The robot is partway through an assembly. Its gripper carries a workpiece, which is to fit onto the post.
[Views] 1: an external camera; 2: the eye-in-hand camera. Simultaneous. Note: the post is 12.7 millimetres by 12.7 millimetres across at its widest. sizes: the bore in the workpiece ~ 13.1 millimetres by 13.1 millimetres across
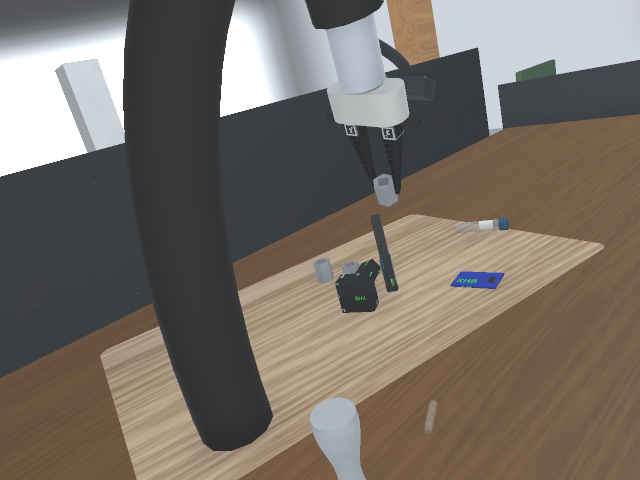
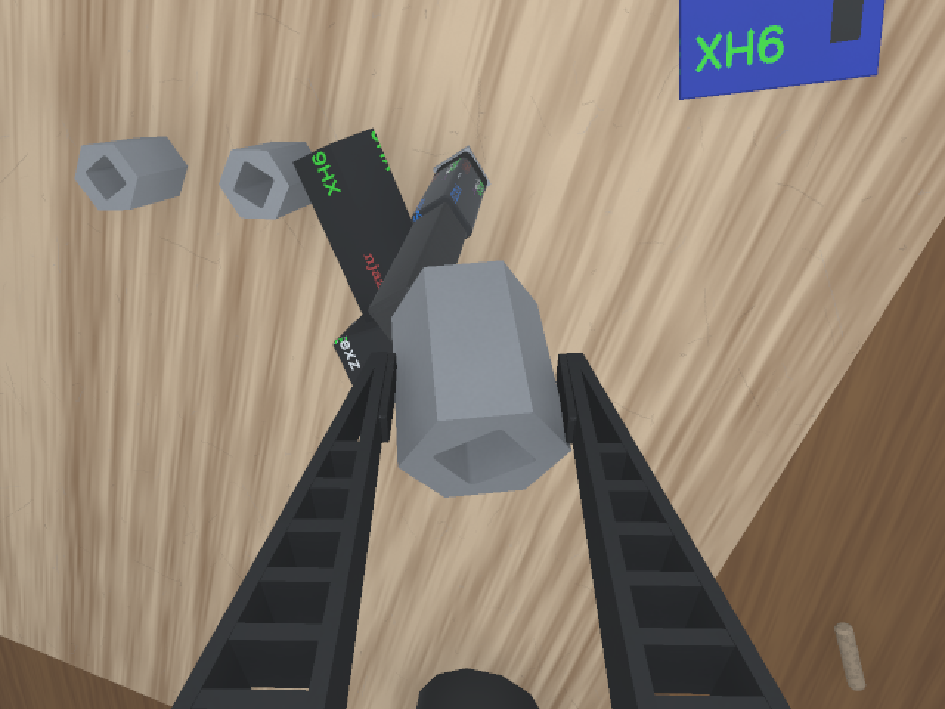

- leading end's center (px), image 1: [388, 198]
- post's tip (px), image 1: [374, 215]
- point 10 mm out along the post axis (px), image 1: [373, 209]
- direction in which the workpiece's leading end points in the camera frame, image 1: [0.31, 0.58, 0.75]
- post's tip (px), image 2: [401, 321]
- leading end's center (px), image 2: [464, 309]
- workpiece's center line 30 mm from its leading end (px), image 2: [482, 439]
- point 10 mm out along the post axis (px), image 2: [392, 342]
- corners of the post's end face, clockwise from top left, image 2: [370, 314], [406, 294], [431, 328], [396, 347]
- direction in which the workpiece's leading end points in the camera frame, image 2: [-0.09, -0.78, 0.62]
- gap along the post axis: 20.3 mm
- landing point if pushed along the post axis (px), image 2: [475, 268]
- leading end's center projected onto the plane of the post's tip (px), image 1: [391, 212]
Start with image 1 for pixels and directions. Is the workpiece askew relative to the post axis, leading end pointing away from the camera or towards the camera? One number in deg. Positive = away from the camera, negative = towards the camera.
23
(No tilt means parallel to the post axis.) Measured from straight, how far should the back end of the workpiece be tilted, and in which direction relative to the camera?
23°, away from the camera
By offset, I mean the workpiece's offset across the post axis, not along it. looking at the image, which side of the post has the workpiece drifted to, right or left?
right
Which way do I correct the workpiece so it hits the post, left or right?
left
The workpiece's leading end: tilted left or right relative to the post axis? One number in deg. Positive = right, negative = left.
3
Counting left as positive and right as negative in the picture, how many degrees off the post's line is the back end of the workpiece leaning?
3°
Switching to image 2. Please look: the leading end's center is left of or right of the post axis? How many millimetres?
right, 12.1 mm
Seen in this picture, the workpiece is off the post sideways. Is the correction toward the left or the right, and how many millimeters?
Toward the left, 12.1 mm
